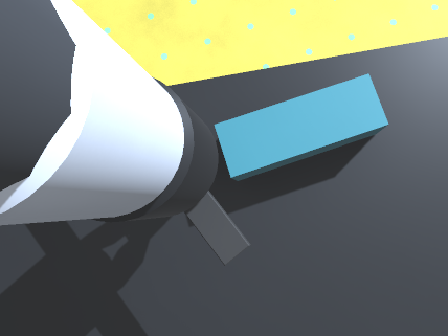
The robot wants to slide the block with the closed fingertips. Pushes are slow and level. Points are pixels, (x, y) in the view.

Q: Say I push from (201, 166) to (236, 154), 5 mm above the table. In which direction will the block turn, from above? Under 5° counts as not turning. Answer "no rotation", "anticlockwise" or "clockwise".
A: no rotation
